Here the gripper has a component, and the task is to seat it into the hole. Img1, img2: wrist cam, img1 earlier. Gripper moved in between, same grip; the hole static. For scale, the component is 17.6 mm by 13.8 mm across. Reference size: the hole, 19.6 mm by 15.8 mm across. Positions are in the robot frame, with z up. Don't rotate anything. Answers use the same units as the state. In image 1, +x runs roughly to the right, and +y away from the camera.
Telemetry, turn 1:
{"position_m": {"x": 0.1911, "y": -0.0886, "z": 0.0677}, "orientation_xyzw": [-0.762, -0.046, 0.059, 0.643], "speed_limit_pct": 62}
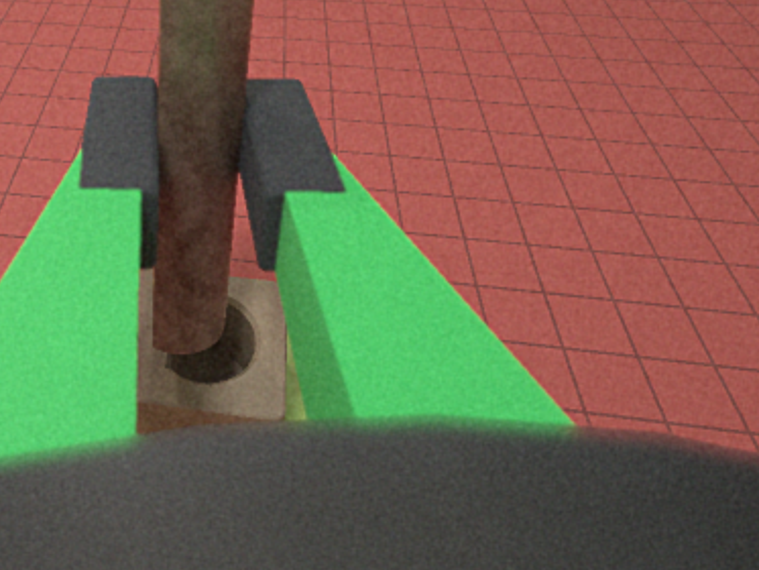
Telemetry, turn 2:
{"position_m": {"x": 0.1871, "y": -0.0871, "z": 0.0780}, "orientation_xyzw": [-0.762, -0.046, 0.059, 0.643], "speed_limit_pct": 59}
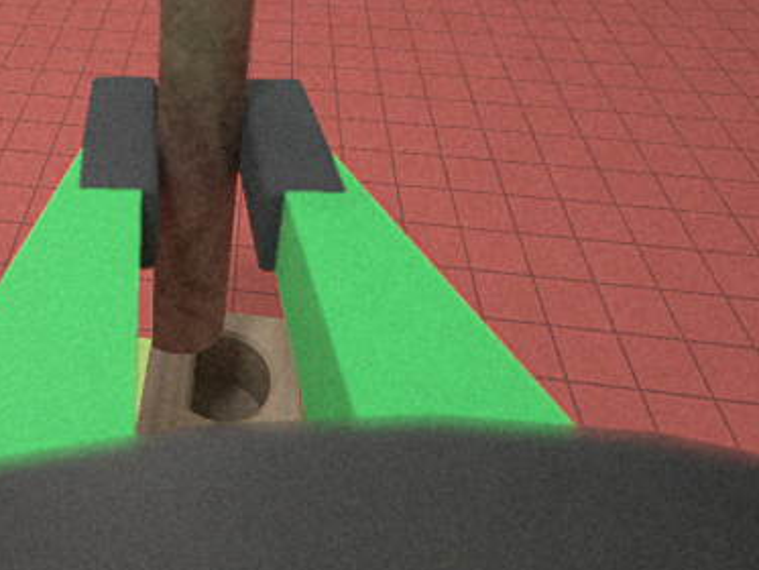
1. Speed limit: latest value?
59%

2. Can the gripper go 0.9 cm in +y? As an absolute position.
{"x": 0.1871, "y": -0.0781, "z": 0.0780}
